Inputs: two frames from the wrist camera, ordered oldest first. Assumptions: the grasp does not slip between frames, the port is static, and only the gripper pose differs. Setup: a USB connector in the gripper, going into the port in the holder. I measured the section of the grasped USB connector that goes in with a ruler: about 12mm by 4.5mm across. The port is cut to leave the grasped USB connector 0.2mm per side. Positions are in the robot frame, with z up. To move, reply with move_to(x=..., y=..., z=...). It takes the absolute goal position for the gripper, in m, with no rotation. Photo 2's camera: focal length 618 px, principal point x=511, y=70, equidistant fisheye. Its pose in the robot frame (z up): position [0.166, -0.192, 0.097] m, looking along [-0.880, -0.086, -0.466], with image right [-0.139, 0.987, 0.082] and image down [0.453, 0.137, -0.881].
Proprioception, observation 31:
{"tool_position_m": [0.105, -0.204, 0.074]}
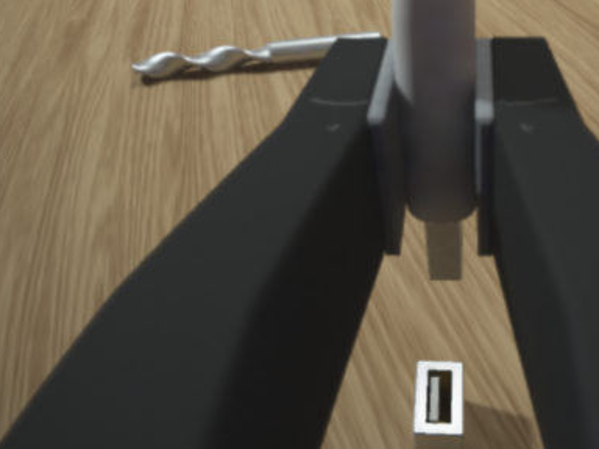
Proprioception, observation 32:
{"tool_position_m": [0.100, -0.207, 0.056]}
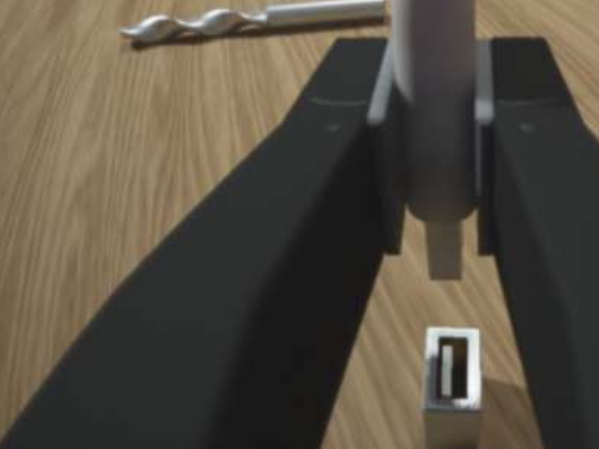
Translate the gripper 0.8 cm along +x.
move_to(x=0.108, y=-0.207, z=0.056)
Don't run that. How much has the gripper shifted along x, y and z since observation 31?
[-0.005, -0.003, -0.018]
